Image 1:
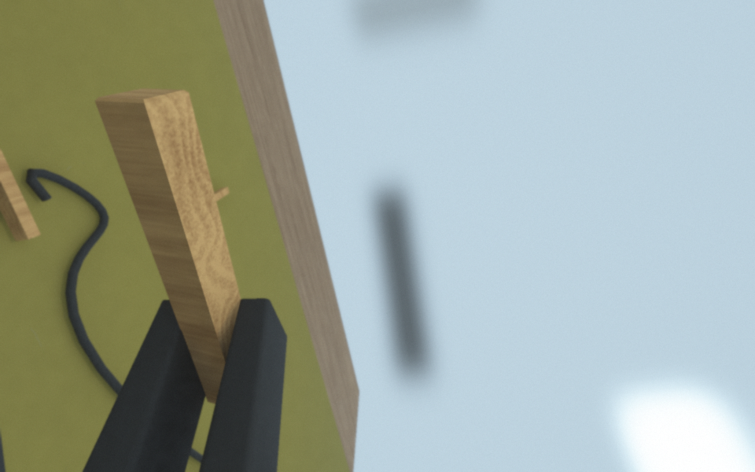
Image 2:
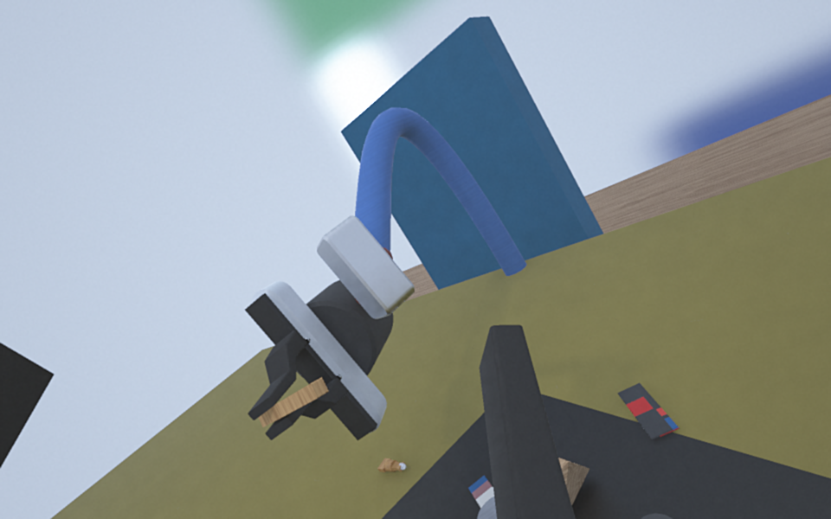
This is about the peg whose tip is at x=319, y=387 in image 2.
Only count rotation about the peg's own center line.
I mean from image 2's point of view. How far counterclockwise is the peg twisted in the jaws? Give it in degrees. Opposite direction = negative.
-16
